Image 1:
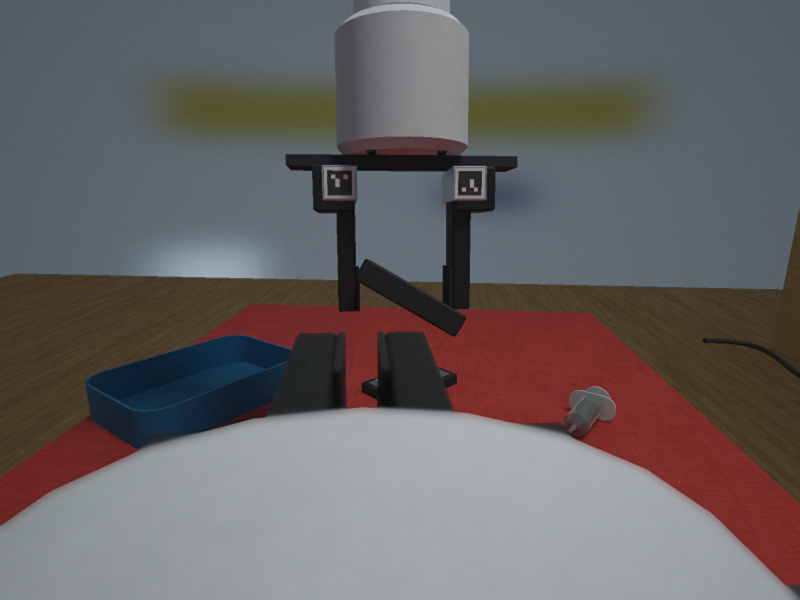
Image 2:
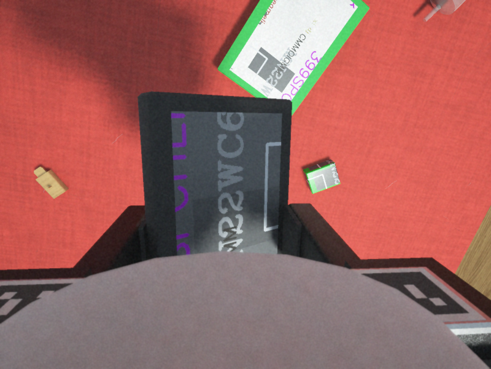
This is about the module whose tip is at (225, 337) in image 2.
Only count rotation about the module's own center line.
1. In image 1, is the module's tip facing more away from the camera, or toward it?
toward

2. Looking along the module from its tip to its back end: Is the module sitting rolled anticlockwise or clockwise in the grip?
clockwise

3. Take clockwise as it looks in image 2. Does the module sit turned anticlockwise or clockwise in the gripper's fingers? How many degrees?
anticlockwise, 31 degrees

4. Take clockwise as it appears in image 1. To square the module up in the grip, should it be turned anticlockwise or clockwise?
anticlockwise
